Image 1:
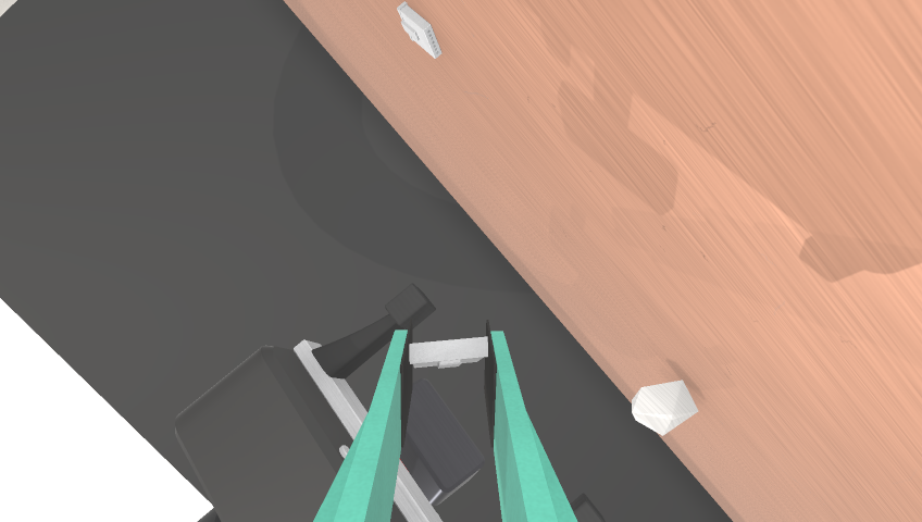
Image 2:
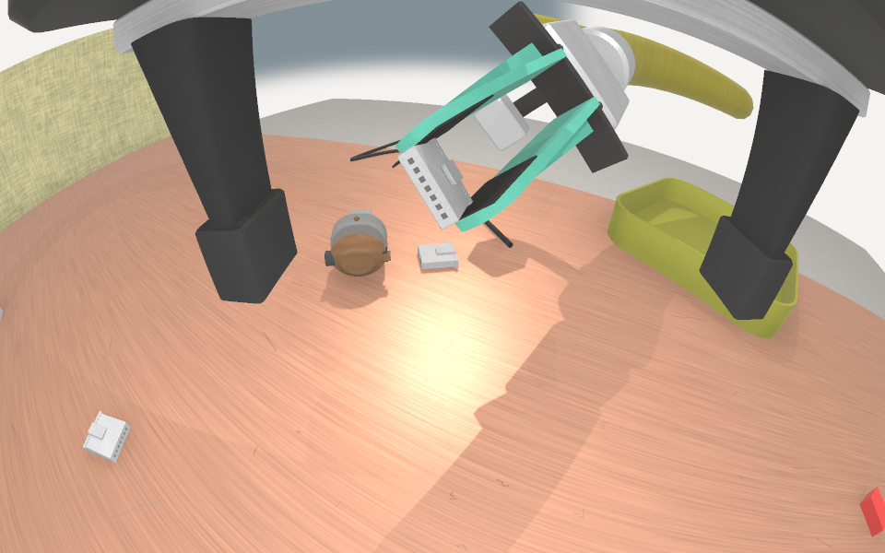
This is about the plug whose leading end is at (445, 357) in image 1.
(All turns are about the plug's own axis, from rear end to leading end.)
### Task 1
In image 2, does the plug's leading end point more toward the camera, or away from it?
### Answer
Toward

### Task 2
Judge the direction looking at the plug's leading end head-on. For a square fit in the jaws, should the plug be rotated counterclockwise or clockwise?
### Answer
Counterclockwise
